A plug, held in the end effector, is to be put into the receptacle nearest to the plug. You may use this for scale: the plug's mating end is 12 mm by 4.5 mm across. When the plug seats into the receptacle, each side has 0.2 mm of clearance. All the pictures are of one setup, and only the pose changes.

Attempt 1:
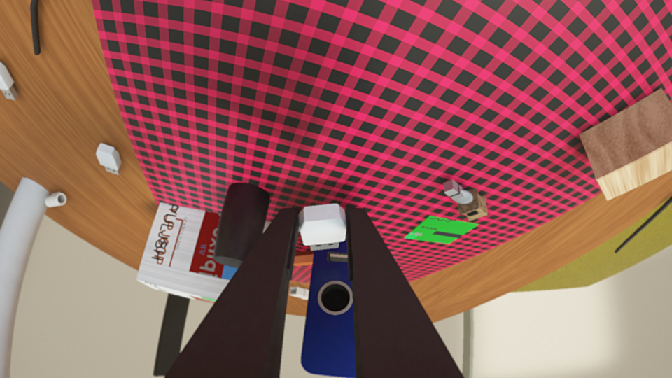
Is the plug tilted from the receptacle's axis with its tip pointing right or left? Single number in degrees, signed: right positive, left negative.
-2.5
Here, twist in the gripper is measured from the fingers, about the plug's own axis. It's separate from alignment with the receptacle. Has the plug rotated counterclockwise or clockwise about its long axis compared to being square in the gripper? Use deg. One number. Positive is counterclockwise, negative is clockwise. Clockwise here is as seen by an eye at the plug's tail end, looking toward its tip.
6.6
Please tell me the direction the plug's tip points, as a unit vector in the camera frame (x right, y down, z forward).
[0.00, 0.50, 0.86]

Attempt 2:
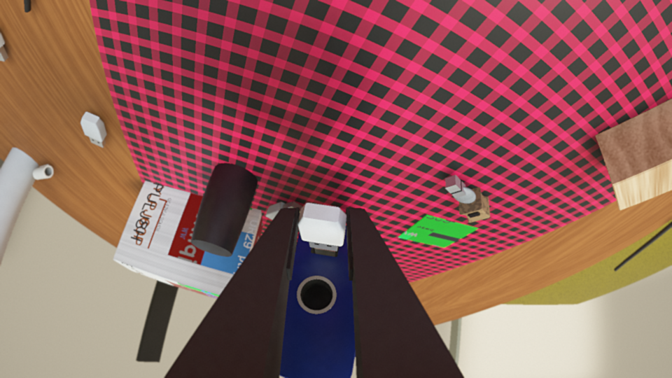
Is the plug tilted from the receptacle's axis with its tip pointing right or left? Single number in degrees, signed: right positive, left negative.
0.1
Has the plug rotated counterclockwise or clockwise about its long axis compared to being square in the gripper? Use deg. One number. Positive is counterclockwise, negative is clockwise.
-9.2
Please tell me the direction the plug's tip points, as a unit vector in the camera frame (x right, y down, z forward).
[0.00, 0.50, 0.86]
